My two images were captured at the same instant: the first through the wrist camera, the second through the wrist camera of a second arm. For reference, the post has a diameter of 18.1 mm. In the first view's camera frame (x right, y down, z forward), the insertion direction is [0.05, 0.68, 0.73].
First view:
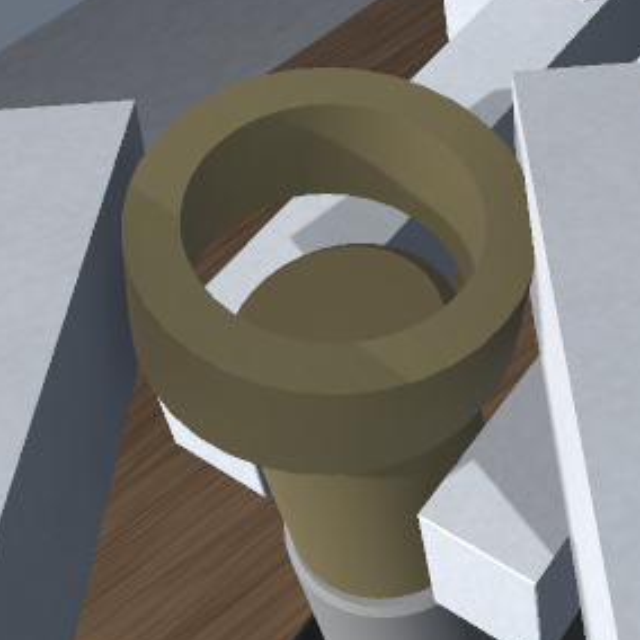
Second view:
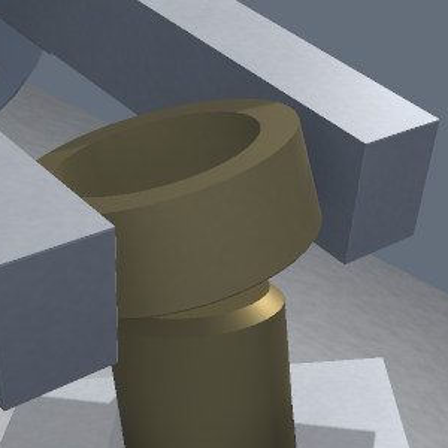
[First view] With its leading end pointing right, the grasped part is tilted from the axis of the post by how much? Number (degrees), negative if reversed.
-11.7
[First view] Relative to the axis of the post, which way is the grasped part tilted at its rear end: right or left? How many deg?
11.7° right
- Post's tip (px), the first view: [342, 329]
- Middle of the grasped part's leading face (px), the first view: [329, 303]
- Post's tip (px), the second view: [193, 290]
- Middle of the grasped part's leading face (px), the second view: [187, 249]
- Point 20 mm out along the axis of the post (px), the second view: [169, 82]
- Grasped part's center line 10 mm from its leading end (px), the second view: [156, 152]
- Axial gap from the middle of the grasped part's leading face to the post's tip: 4 mm
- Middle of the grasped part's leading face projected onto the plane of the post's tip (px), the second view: [192, 289]
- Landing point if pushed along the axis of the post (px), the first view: [339, 335]
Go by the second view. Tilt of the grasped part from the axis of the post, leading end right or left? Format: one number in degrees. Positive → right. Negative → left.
+10.6
